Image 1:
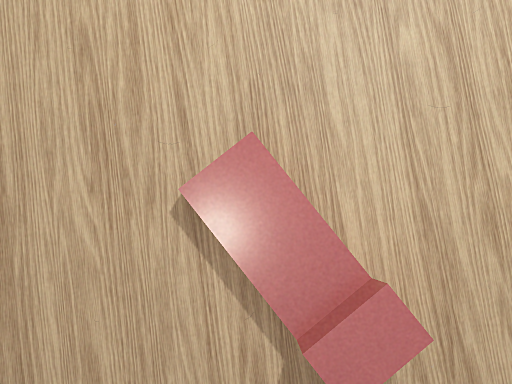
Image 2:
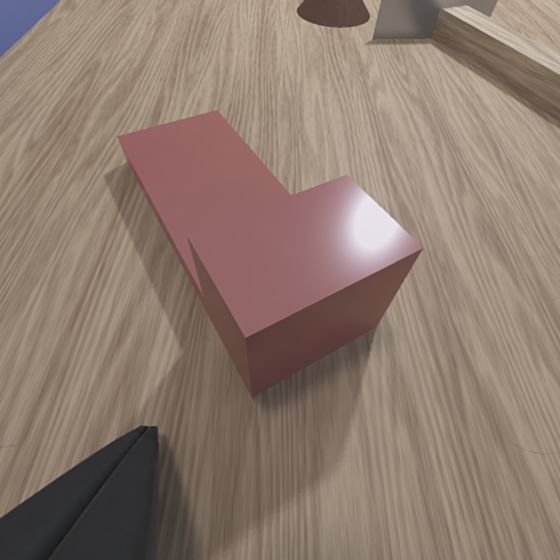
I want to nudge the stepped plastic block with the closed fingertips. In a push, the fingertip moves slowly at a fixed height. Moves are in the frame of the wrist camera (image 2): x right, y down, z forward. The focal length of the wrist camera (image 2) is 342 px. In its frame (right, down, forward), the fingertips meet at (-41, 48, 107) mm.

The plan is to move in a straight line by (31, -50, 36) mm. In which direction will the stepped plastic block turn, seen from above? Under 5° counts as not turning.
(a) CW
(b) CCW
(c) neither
b
